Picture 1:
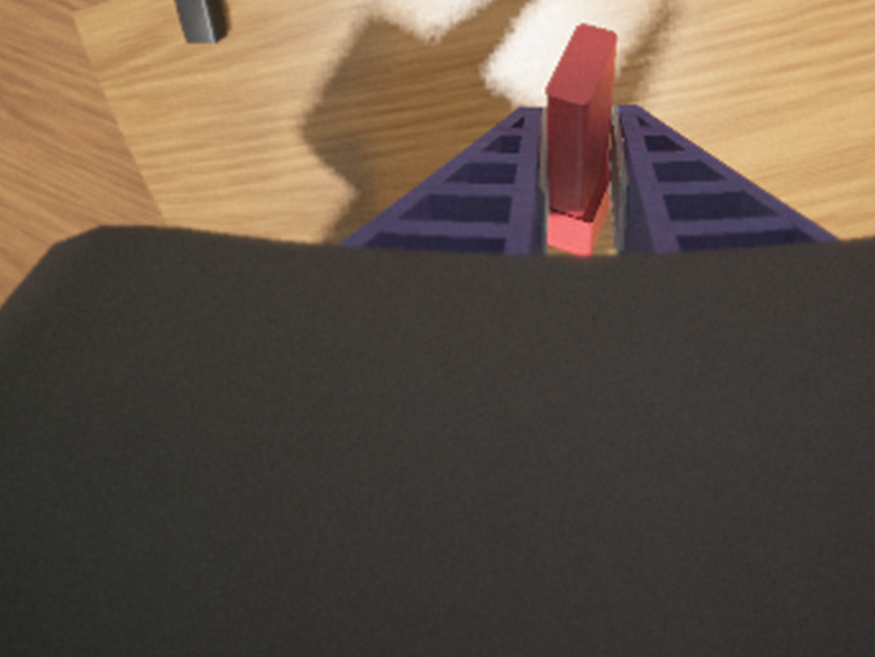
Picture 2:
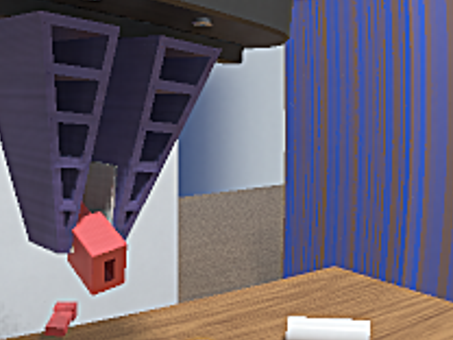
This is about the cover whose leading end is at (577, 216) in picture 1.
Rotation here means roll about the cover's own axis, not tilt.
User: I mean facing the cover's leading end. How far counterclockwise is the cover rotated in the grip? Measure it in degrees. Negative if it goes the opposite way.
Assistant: +21.1
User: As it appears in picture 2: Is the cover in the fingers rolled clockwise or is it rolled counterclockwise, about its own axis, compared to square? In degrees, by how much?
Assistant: Counterclockwise, 21.1 deg
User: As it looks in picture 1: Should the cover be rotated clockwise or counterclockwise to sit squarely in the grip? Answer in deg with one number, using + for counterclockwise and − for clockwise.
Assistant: +21.1
